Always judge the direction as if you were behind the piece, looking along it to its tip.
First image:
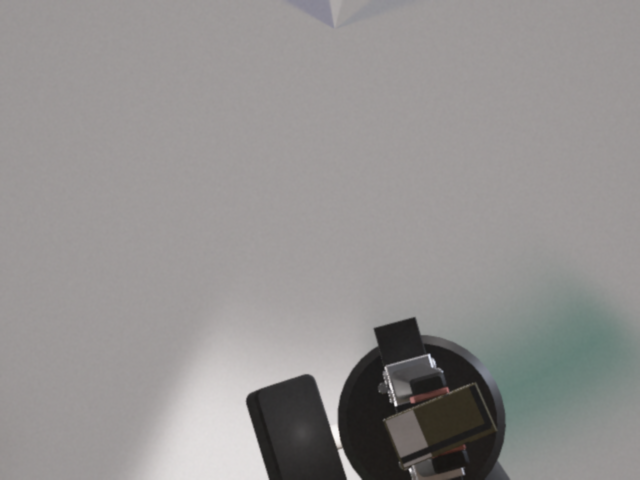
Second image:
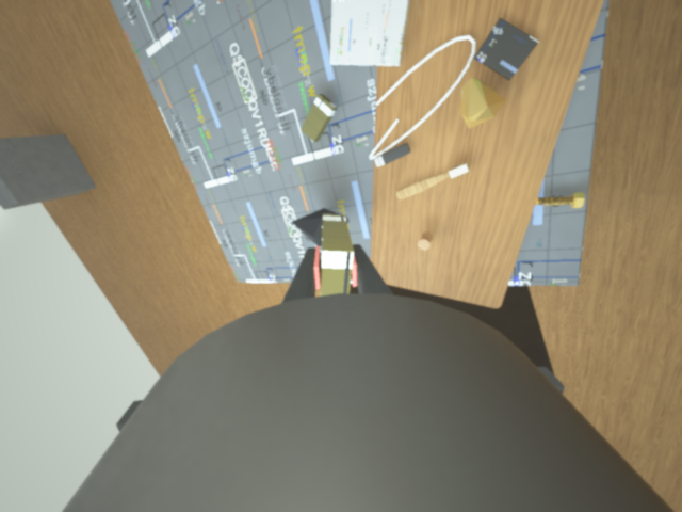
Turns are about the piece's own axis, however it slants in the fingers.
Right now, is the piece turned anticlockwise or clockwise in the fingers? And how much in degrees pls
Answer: Clockwise, 7.1 degrees
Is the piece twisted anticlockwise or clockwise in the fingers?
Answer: Clockwise
